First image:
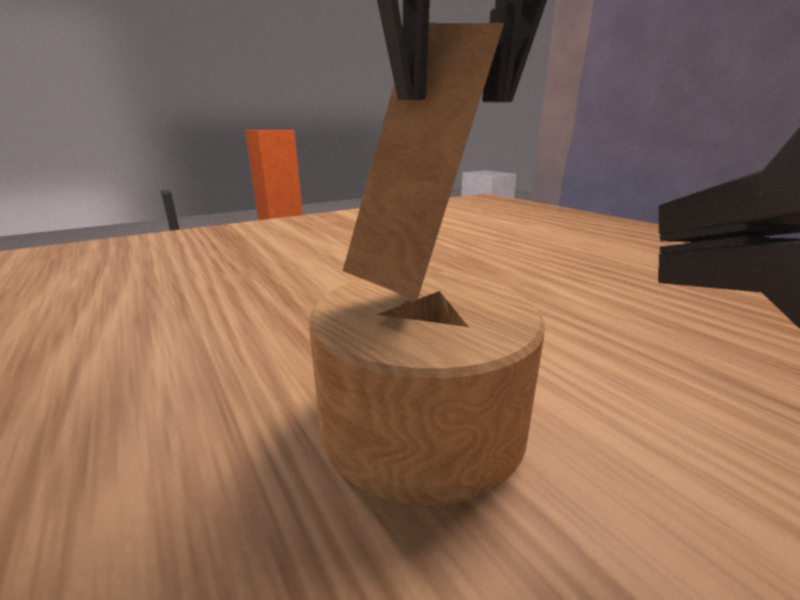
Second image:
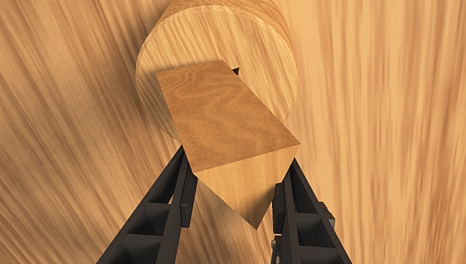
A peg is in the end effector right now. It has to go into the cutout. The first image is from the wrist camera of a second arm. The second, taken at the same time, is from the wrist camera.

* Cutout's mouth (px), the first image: (428, 309)
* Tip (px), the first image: (391, 285)
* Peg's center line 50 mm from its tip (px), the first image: (440, 124)
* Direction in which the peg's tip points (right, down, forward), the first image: [-0.29, 0.94, 0.16]
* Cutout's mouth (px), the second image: (216, 92)
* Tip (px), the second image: (192, 84)
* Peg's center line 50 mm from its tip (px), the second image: (225, 140)
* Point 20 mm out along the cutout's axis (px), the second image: (211, 117)
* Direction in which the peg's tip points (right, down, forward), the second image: [-0.30, -0.45, 0.84]
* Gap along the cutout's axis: 6.5 mm
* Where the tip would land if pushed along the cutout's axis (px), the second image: (194, 77)
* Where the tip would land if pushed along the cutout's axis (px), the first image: (392, 304)
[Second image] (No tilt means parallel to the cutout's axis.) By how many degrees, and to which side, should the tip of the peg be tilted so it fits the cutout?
18° to the right
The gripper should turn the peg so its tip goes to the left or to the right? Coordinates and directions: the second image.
So the tip goes to the right.
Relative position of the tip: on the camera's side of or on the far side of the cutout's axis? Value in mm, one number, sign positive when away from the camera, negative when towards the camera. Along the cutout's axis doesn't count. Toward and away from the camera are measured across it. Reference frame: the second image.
-4.8
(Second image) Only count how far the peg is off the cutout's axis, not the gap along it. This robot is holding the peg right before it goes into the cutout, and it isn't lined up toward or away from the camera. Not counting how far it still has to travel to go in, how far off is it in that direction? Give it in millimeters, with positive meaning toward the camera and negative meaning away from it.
+4.8 mm
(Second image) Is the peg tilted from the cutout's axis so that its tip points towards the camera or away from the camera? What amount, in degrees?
Away, 12°
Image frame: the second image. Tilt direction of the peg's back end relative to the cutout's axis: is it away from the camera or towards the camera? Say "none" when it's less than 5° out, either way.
Towards
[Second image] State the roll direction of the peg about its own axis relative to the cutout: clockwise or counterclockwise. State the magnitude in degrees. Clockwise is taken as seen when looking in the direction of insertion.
Clockwise, 16°
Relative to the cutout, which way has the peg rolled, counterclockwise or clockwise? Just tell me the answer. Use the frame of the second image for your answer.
Clockwise
